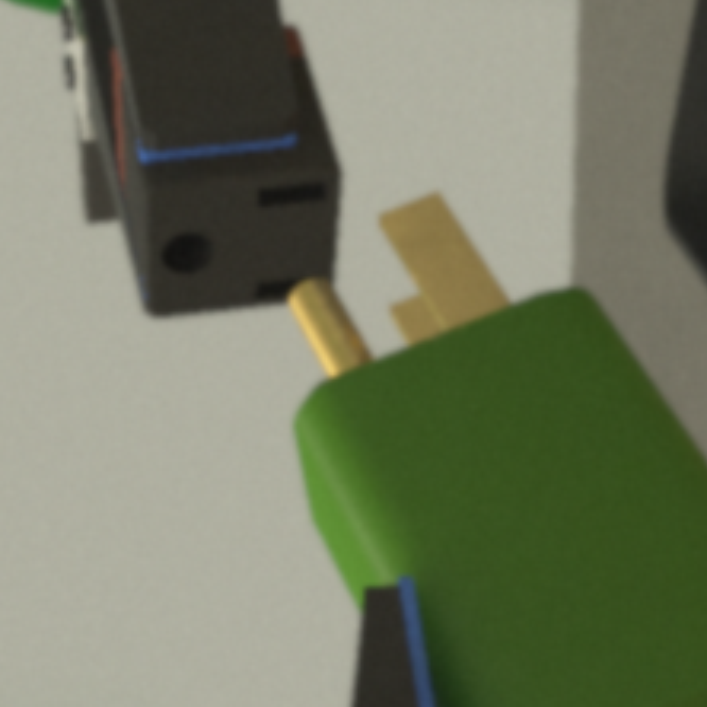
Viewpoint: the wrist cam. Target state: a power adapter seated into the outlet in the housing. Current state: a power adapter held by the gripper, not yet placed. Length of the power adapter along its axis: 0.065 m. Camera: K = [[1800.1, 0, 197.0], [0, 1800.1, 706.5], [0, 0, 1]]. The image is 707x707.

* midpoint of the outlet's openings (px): x=243, y=247
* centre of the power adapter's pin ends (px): x=364, y=272
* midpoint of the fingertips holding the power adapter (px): x=601, y=624
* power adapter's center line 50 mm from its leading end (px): x=593, y=657
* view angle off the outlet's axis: 42 degrees
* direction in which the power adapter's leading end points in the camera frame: [-0.34, -0.78, 0.53]
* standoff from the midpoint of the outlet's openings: 13.0 mm
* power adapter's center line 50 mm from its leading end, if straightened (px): x=486, y=679
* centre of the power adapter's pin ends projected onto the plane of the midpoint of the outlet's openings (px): x=338, y=186
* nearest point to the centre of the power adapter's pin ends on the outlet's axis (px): x=264, y=333
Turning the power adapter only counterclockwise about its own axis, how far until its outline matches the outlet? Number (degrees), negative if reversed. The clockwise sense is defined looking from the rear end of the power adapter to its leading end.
-10
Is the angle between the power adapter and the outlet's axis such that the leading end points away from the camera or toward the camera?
toward
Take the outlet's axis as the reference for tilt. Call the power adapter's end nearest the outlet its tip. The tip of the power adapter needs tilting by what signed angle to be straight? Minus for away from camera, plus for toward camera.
-3°
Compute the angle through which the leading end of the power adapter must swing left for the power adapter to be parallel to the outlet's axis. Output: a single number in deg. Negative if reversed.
-11
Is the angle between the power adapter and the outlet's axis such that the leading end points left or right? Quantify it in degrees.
left, 11 degrees
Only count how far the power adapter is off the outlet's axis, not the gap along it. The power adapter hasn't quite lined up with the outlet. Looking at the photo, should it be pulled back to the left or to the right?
It should be pulled back to the left.
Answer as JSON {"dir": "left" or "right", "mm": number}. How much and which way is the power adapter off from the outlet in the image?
{"dir": "right", "mm": 11.2}
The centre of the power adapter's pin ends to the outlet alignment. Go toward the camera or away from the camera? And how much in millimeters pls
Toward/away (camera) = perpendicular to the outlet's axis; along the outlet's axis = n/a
away, 4.2 mm
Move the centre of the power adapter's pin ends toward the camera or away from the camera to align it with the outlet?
away
